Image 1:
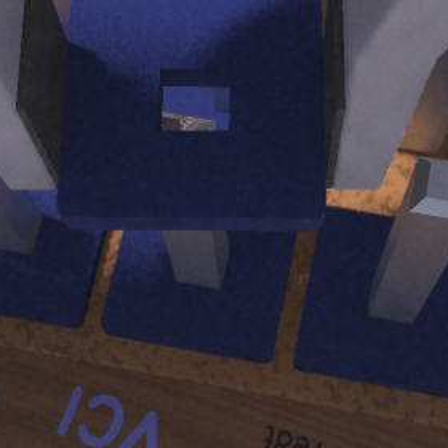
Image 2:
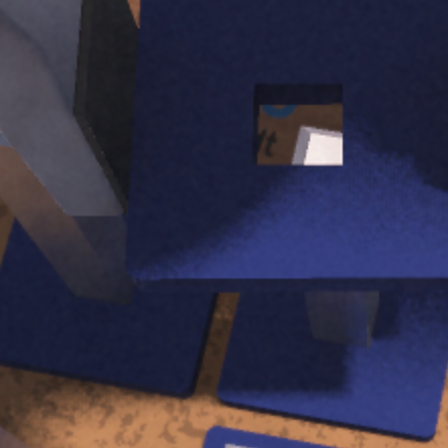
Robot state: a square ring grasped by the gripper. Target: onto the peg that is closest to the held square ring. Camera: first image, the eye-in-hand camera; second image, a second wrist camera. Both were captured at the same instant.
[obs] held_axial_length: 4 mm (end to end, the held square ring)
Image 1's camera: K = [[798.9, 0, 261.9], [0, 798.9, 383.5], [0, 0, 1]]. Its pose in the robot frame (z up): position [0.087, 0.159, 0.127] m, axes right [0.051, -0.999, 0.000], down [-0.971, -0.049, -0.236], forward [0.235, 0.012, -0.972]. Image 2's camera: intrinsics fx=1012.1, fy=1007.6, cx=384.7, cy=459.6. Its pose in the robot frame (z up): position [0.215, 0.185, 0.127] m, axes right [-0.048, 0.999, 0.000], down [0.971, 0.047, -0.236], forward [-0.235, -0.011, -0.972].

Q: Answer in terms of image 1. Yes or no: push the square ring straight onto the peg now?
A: No. Turn the square ring 11° clockwise, as seen from its top. Move the square ring 3.1 mm to the left. Then guide it straight on.
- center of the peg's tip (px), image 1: (178, 136)
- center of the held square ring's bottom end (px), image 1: (196, 116)
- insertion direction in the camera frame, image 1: [0.00, 0.24, 0.97]
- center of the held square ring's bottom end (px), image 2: (301, 143)
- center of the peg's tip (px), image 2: (329, 158)
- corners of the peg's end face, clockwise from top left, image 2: (311, 133), (358, 141), (348, 183), (301, 175)
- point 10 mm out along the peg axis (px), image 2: (325, 110)
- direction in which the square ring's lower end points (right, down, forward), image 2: [0.01, 0.22, 0.98]
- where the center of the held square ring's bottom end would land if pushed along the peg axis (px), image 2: (304, 163)
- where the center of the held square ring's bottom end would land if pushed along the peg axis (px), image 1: (198, 132)
